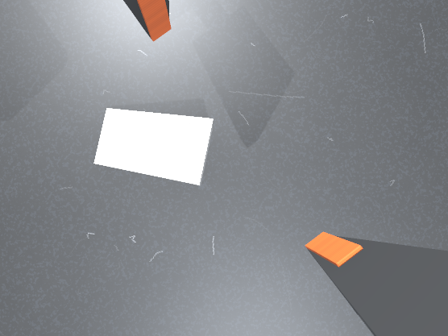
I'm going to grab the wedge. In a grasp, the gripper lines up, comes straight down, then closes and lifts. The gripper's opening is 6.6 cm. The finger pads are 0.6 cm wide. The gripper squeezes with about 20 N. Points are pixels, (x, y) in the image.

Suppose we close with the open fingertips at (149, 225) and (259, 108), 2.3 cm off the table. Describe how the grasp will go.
It slips out as the fingers close.
